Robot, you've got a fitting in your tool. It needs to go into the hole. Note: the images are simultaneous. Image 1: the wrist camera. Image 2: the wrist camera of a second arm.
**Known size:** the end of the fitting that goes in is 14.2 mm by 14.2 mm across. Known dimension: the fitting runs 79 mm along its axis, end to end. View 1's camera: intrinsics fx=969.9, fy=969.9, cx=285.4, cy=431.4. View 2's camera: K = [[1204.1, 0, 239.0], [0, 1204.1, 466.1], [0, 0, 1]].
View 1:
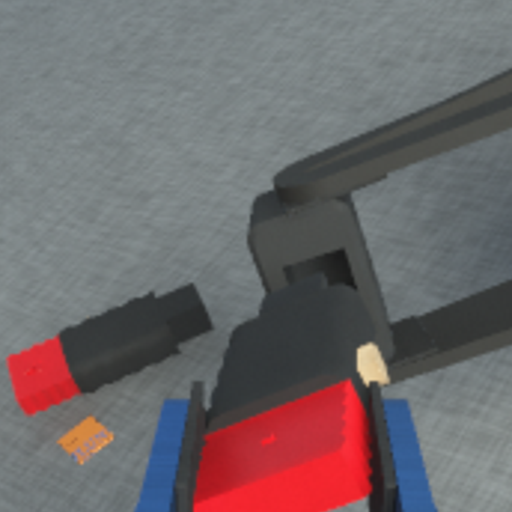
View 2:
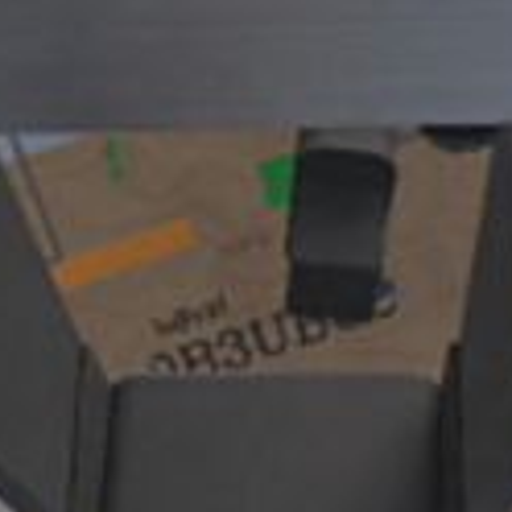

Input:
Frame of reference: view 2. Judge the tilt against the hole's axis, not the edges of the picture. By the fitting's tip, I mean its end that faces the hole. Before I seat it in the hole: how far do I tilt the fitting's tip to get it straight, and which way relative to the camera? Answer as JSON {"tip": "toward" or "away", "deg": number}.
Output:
{"tip": "away", "deg": 3}
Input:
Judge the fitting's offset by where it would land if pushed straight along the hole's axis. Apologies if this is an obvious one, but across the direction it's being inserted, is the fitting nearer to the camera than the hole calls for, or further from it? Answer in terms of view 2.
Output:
further
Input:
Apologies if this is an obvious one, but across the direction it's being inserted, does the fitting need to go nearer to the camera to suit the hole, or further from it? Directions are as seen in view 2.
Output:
nearer
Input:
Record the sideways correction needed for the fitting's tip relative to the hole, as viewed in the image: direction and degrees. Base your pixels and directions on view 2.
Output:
Right, 3°
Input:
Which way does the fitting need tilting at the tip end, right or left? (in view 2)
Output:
Right
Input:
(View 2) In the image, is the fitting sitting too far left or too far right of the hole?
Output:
Right
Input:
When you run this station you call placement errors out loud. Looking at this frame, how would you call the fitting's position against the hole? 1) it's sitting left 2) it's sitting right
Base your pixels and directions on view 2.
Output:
2
